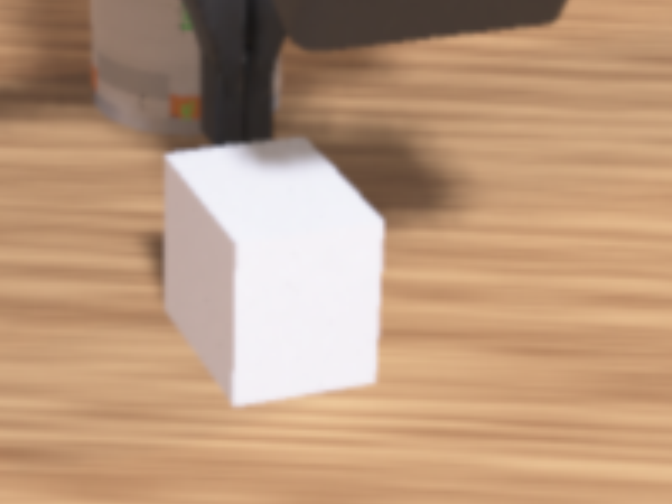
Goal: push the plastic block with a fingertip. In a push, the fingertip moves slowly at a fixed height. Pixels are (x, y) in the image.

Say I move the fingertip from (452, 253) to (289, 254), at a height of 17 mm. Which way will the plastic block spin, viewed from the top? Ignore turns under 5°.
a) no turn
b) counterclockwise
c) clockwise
b
